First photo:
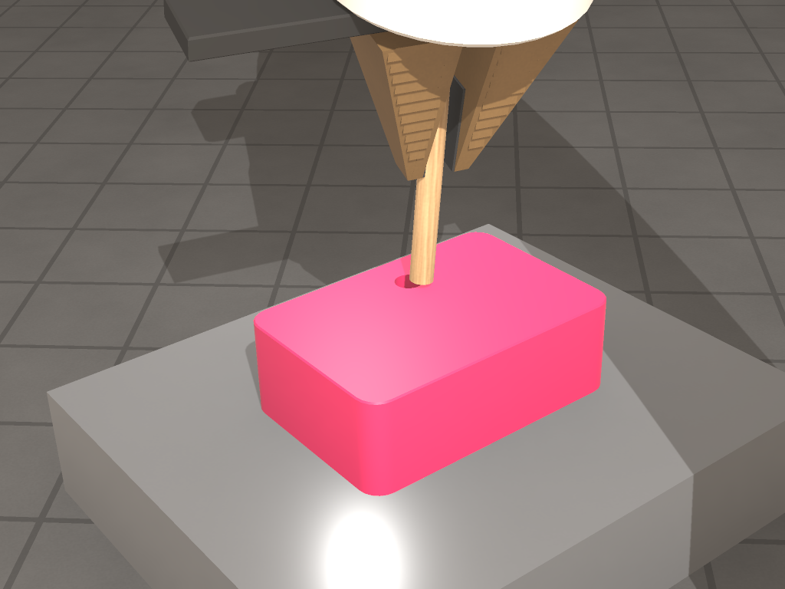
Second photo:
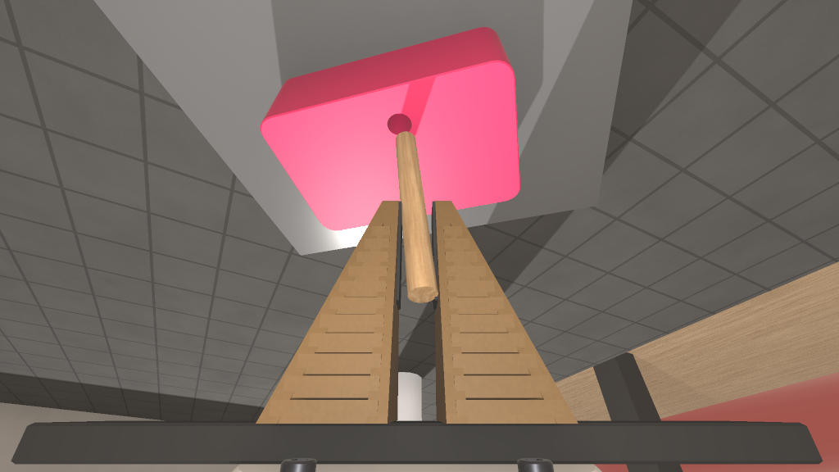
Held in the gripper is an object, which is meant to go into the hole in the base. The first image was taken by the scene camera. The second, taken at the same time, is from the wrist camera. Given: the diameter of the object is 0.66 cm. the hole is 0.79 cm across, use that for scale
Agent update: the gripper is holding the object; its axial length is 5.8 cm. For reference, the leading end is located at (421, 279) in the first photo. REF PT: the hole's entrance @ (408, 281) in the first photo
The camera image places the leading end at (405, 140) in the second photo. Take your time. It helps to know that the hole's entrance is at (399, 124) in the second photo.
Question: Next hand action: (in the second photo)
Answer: Swing the object's back end 5.0° left, pivoting on its leading end. Move the object 2 mm left and 4 mm toward the camera. Then guide it straight in.
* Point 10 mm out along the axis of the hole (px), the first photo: (408, 249)
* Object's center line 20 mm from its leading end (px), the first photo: (426, 212)
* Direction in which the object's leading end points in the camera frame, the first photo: [-0.06, 0.88, 0.46]
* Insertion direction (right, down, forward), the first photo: [0.02, 0.87, 0.49]
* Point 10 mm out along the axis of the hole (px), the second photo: (398, 142)
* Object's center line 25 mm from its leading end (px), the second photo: (411, 191)
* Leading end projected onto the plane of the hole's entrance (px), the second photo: (405, 136)
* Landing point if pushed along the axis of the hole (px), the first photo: (421, 286)

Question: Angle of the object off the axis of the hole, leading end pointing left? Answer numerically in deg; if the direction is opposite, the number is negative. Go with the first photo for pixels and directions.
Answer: +4.8

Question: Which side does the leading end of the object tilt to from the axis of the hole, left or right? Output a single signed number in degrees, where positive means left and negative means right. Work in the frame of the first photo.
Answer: +4.8
